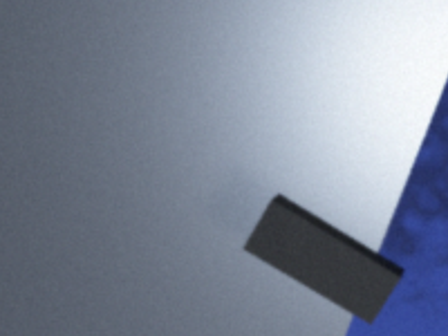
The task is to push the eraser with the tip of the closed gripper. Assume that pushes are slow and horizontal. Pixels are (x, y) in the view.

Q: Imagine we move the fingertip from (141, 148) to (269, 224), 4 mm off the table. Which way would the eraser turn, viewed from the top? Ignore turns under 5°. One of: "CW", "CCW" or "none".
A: none

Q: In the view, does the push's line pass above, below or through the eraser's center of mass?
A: Through it

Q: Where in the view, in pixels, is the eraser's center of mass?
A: (325, 259)

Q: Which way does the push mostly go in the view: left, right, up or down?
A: right
